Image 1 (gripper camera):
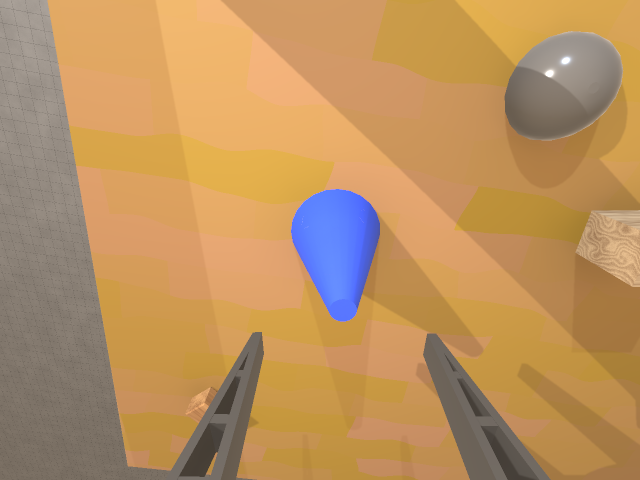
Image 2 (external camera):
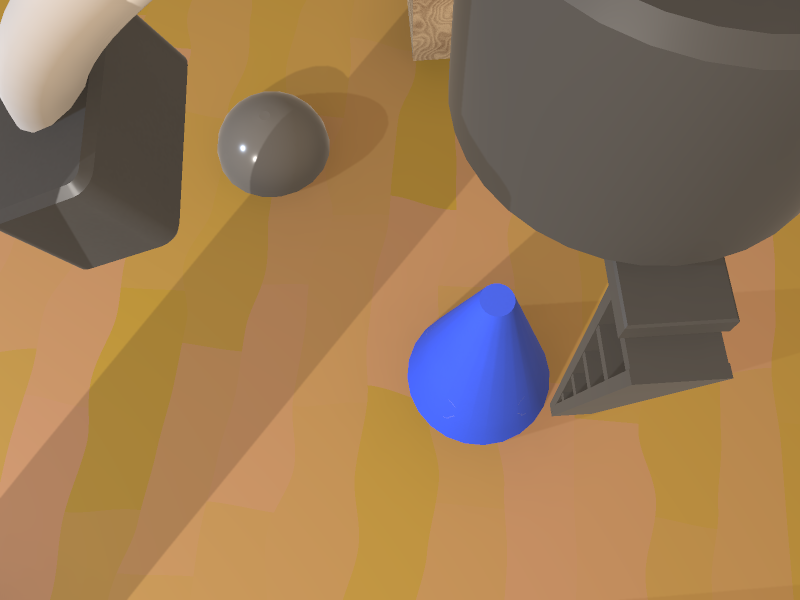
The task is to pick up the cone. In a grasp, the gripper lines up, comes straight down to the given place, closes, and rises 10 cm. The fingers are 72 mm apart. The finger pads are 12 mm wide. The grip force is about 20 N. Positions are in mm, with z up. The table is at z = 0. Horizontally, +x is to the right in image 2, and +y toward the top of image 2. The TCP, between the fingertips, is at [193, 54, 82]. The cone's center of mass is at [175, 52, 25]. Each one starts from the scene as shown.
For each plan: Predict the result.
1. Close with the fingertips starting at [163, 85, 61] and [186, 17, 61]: It's held firmly, and lifts cleanly.
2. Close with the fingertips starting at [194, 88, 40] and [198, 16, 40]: It slips out as the fingers close.
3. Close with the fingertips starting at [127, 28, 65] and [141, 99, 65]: The fingers miss it, and close on air.
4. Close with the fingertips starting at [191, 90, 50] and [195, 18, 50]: It slips out as the fingers close.
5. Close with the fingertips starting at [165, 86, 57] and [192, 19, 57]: It's held firmly, and lifts cleanly.
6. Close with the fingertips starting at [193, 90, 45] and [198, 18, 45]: It slips out as the fingers close.
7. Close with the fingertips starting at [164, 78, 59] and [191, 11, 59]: It's held firmly, and lifts cleanly.
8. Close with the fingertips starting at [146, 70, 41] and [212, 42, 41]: It's held firmly, and lifts cleanly.
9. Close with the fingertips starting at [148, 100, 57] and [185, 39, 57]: It's held firmly, and lifts cleanly.
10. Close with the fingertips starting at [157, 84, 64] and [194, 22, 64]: It's held firmly, and lifts cleanly.
